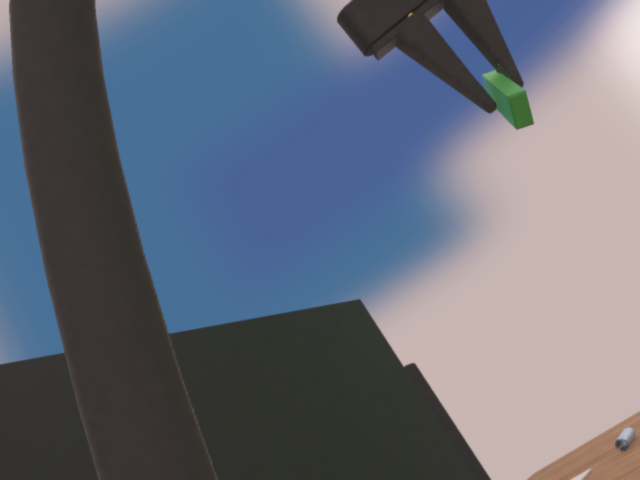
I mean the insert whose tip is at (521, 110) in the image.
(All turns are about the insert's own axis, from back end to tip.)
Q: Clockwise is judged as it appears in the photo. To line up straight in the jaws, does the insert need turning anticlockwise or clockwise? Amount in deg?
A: anticlockwise, 18 degrees
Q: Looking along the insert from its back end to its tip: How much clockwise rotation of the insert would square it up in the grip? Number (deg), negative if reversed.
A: 18
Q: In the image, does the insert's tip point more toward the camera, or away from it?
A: toward
